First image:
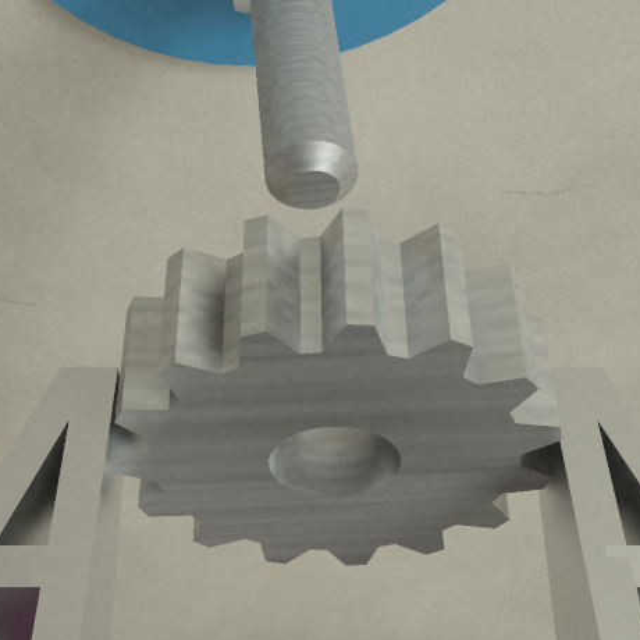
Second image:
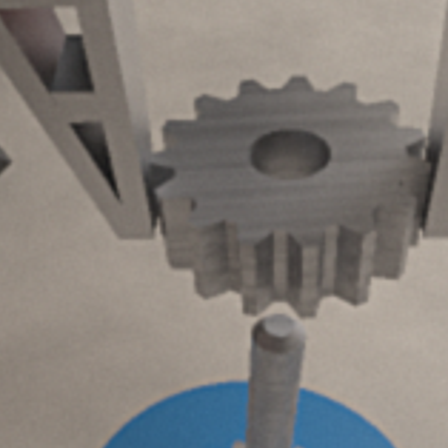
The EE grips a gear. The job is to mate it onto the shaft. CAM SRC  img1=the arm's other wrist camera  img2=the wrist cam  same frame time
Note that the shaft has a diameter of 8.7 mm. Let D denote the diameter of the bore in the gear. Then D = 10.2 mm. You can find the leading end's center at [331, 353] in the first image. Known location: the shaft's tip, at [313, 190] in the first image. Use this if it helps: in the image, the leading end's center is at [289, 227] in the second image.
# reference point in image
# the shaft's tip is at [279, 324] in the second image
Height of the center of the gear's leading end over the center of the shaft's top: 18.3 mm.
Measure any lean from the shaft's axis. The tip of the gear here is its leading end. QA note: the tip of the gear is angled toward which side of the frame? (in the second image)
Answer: Right
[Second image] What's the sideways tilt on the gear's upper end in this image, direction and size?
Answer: Left, 4.2°
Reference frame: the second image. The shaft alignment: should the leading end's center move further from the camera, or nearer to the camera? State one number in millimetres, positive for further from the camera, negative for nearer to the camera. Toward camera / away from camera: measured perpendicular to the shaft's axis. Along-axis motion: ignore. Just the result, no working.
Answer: 0.8
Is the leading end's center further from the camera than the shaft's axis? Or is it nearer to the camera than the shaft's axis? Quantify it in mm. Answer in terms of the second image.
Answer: Nearer, 0.8 mm
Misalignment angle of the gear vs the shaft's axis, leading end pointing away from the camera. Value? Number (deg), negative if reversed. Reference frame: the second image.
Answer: 0.9
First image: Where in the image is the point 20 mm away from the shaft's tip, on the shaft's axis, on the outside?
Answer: [334, 363]
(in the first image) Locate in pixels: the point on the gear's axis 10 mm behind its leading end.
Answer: [334, 456]
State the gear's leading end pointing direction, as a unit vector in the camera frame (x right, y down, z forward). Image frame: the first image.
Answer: [0.00, -0.79, 0.62]
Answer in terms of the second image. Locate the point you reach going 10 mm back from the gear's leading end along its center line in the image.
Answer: [289, 158]
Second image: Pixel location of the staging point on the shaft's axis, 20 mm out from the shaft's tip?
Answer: [290, 212]
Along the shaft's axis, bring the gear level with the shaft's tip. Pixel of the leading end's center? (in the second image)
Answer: [279, 328]
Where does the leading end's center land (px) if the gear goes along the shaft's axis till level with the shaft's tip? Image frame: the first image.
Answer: [313, 197]
